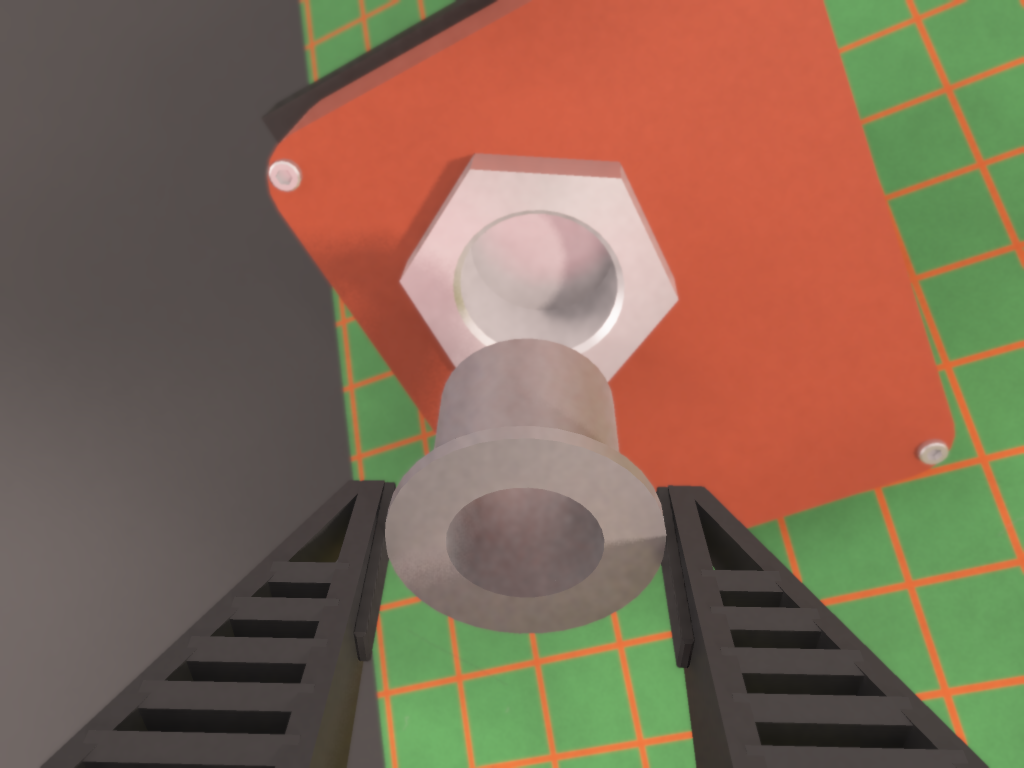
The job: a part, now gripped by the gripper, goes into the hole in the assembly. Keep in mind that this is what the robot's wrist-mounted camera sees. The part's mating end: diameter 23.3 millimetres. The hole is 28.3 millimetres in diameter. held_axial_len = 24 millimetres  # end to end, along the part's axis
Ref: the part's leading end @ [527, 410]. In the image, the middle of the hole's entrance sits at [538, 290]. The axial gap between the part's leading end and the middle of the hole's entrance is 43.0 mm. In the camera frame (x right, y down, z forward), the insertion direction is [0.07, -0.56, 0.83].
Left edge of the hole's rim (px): [459, 283]
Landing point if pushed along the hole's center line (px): [539, 268]
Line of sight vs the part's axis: 38°
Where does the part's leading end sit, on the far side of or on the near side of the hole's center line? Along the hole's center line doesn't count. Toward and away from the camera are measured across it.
Near side
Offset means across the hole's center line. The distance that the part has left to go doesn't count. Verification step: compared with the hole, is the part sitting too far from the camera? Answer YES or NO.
NO
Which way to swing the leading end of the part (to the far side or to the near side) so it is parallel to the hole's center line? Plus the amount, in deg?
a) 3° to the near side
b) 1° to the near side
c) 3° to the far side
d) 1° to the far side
c
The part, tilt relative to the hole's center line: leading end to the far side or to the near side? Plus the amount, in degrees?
Near side, 3°
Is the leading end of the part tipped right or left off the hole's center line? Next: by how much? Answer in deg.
Left, 3°
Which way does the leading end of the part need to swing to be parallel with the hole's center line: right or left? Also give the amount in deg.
Right, 3°
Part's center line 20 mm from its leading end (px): [525, 517]
